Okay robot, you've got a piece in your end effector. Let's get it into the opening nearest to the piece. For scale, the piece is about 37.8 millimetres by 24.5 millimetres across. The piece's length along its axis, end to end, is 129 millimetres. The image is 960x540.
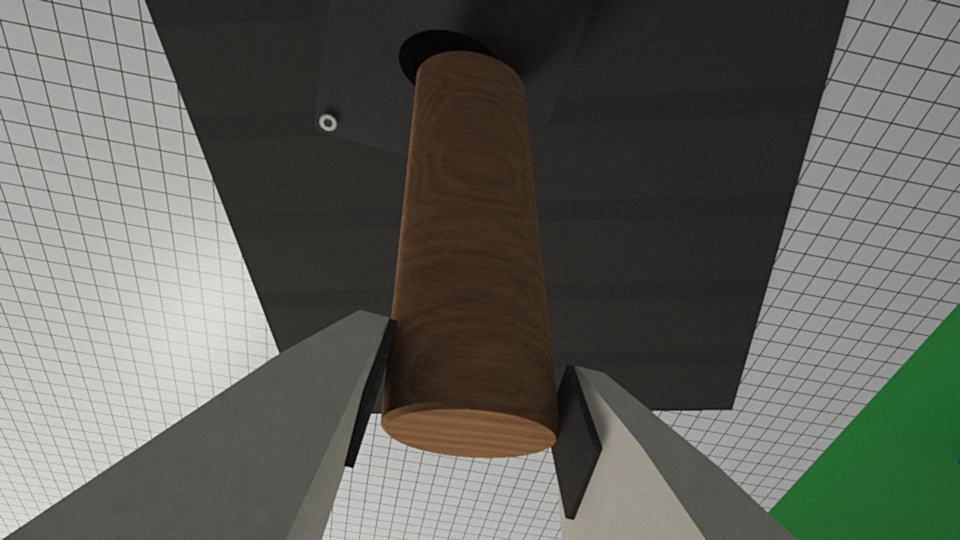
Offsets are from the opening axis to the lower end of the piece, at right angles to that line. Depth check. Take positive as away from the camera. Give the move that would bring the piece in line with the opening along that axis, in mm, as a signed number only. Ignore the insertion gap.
-0.7

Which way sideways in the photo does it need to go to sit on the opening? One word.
left

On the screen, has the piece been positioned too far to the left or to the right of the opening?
It has been positioned too far to the right.

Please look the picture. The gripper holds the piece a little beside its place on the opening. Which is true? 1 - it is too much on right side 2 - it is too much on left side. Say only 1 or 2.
1

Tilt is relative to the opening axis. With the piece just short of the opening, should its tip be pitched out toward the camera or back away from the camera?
Back away from the camera

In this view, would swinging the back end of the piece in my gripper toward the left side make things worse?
No

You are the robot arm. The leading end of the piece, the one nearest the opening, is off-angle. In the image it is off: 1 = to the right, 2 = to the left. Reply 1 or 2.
2

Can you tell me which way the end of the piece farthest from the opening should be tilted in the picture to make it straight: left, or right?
Left
